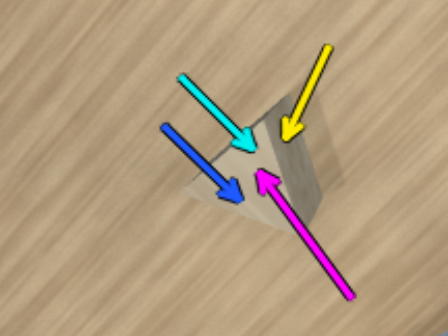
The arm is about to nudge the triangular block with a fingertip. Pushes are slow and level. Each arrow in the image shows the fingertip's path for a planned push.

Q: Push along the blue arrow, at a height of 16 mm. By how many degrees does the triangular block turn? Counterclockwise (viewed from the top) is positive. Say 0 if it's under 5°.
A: 50
